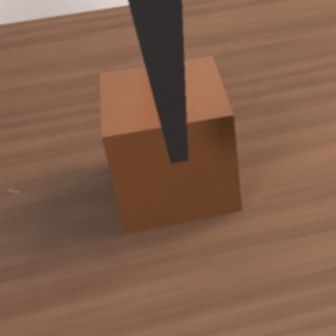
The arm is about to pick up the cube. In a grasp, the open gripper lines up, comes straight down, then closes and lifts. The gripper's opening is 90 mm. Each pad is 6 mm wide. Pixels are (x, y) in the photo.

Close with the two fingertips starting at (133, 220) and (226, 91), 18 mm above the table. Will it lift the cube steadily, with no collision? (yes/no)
yes
